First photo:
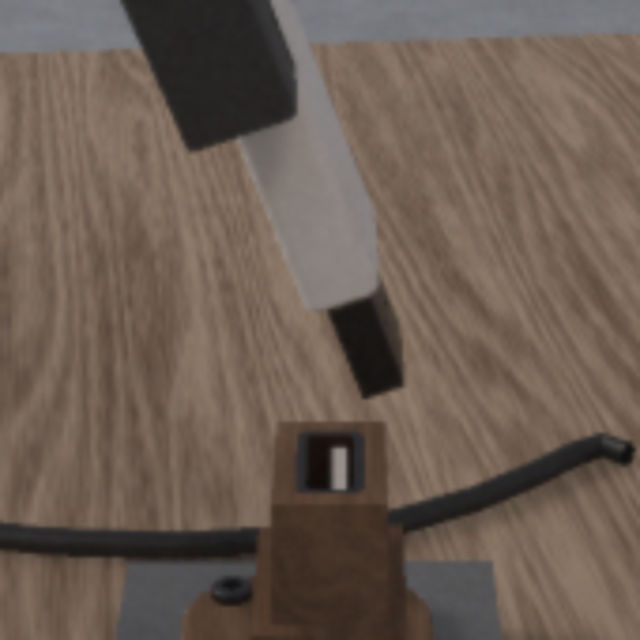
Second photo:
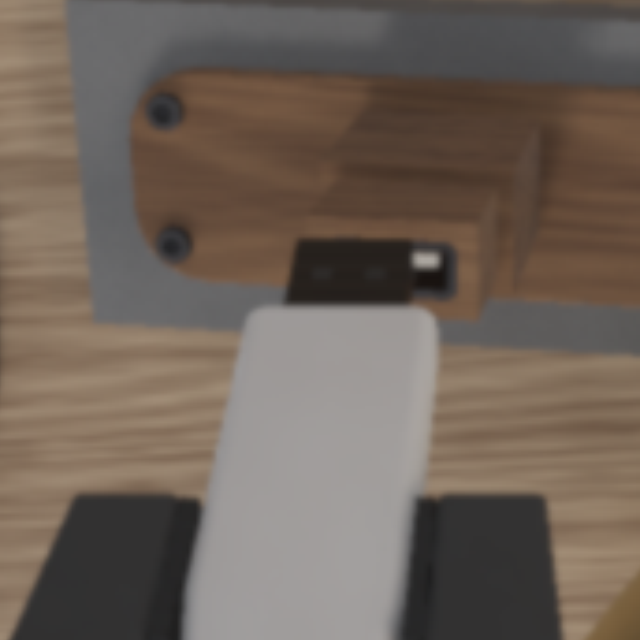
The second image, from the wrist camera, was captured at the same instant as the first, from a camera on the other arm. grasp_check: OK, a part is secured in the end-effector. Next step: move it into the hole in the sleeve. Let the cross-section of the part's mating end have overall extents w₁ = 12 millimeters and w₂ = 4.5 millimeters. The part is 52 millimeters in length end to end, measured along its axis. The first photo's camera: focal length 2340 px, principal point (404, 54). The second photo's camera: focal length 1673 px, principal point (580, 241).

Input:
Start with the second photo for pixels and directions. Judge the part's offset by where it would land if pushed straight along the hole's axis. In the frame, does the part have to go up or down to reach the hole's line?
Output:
It has to go down in the frame.

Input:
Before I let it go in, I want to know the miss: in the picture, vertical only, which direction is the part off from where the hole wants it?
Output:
Up

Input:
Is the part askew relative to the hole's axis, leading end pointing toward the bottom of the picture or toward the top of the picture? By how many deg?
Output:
20° up

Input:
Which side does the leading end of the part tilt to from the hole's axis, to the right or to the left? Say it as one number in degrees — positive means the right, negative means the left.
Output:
-6

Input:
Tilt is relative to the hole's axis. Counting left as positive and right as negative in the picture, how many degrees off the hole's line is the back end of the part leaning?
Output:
-6°
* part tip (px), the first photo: (382, 364)
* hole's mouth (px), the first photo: (330, 461)
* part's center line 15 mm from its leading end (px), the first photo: (332, 237)
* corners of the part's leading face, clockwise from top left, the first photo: (360, 341), (401, 328), (406, 387), (363, 401)
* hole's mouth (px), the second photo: (393, 268)
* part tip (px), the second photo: (356, 254)
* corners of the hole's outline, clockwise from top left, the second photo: (337, 245), (447, 251), (448, 291), (339, 285)
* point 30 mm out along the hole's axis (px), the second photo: (323, 383)
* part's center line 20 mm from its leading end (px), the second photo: (334, 391)
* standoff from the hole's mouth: 9.9 mm
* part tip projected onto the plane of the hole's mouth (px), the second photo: (377, 222)
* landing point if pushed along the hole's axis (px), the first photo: (382, 454)
